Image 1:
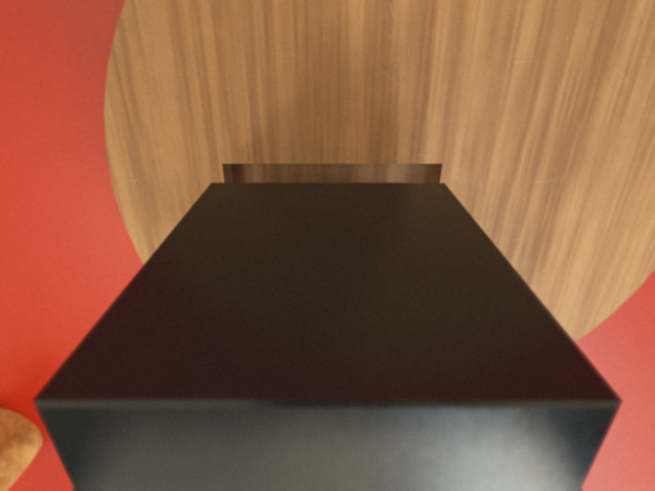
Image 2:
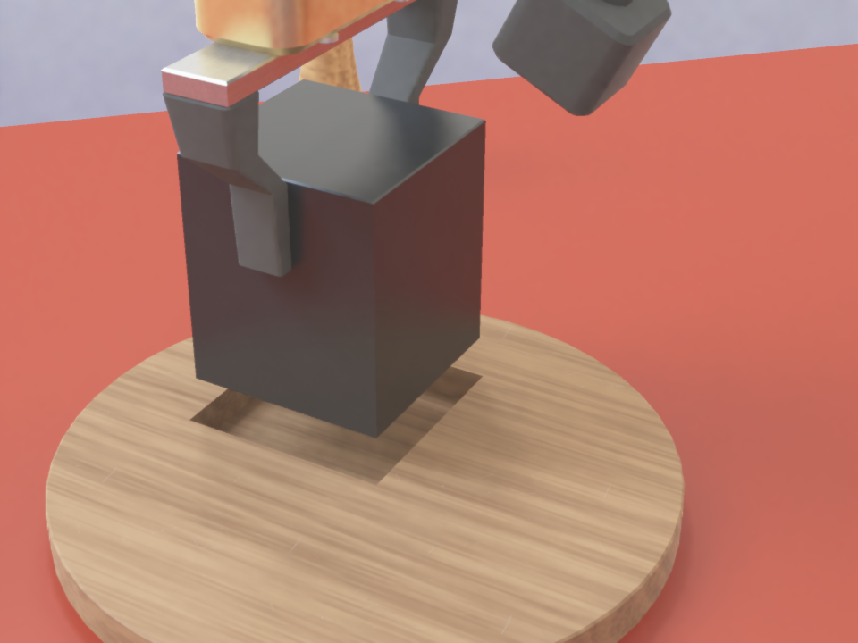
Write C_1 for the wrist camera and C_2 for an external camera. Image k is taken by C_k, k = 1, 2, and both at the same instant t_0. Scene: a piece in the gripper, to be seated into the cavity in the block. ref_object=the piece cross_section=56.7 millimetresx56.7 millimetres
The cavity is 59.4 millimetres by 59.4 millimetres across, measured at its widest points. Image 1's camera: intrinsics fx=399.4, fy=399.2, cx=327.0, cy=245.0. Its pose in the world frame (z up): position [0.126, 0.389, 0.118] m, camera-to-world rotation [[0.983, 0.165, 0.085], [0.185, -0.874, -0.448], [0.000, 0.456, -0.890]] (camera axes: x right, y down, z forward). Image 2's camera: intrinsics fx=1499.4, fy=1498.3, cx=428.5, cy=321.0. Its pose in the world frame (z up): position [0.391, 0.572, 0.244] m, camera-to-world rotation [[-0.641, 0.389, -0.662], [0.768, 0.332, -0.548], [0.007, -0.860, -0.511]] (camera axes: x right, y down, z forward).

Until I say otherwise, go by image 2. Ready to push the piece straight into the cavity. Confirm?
Yes. It's lined up and straight, so push it straight in.
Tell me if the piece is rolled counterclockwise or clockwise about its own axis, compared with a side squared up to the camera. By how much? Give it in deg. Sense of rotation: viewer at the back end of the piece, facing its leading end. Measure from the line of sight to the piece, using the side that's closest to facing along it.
clockwise, 33 deg
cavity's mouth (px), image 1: (331,259)
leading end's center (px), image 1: (327,280)
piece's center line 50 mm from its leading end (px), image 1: (327,442)
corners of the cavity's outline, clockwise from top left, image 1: (221,163), (442,163), (419,336), (243,336)
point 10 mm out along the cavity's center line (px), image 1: (331,277)
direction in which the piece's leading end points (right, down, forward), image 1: [0.00, -0.46, 0.89]
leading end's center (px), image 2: (341,358)
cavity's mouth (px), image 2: (339,397)
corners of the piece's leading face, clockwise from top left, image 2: (196,379), (310,290), (479,339), (376,439)
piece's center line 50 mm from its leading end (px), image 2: (336,195)
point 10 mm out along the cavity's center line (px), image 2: (338,367)
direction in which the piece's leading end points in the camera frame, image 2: [-0.01, 0.86, 0.51]
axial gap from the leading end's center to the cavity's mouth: 12 mm
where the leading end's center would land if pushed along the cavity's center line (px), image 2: (342,395)
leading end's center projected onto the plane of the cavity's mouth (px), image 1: (327,259)
